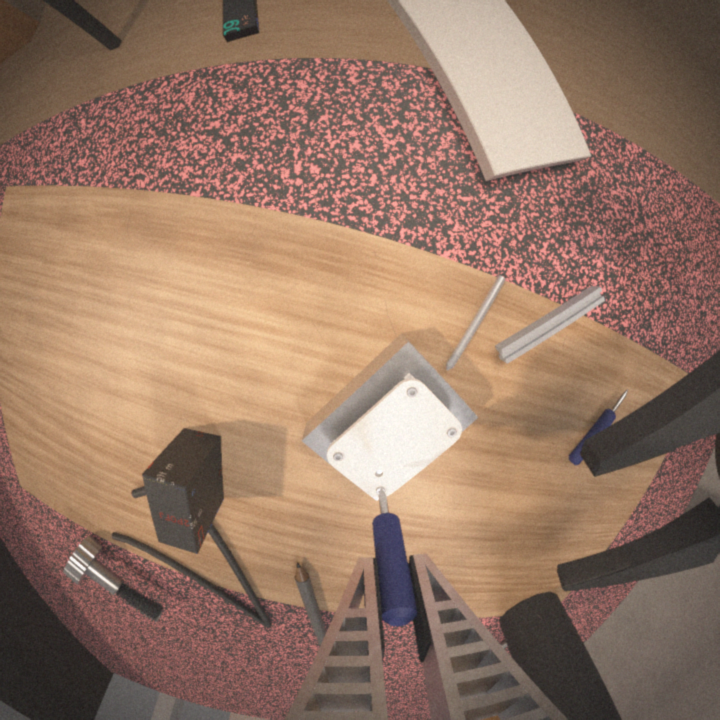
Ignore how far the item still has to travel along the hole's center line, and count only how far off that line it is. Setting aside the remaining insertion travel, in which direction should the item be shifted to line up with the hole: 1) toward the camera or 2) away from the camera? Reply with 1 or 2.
2
